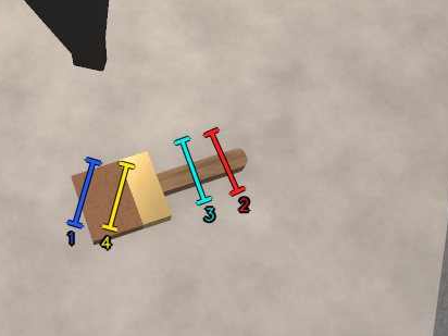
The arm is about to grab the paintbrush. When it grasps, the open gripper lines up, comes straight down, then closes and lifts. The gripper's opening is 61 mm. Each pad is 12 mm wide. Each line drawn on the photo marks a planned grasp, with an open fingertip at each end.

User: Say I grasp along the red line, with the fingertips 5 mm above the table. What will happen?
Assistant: It's held firmly, and lifts cleanly.
